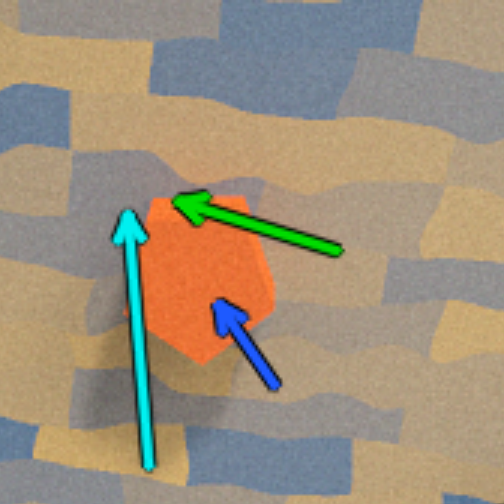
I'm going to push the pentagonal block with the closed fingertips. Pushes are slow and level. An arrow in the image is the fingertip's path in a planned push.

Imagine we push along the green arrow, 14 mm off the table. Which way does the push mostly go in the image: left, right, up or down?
left

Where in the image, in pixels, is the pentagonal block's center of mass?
(200, 274)

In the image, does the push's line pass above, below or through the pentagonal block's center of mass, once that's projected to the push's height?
Above it

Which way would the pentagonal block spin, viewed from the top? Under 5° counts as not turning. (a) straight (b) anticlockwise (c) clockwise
b
